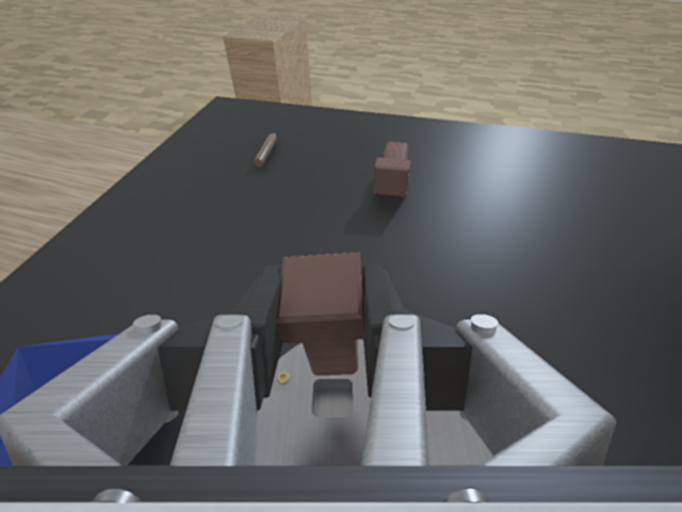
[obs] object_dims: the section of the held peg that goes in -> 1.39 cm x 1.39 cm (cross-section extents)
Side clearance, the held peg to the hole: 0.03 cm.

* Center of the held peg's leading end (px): (335, 353)
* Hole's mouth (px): (332, 397)
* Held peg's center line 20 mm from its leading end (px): (327, 316)
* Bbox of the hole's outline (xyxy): [311, 378, 353, 417]
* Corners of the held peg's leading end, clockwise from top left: (313, 334), (357, 332), (358, 374), (310, 376)
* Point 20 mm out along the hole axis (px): (330, 368)
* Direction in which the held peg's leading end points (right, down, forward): [0.09, 0.65, 0.75]
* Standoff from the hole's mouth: 31.0 mm
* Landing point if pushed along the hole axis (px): (338, 401)
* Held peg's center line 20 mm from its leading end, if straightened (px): (332, 312)
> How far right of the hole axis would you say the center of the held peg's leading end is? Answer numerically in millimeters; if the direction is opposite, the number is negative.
1.8
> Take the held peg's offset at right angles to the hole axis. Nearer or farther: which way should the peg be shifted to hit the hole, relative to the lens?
Farther
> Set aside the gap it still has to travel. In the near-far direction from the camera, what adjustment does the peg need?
Move it farther from the camera.
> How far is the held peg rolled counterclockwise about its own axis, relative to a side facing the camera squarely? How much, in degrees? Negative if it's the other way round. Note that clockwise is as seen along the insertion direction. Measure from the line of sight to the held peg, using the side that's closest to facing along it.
-12
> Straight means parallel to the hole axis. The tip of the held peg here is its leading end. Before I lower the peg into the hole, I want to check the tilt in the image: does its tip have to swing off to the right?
No
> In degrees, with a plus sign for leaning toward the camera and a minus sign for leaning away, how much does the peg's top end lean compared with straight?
+4°
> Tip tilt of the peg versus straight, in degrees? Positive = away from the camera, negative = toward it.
+4°
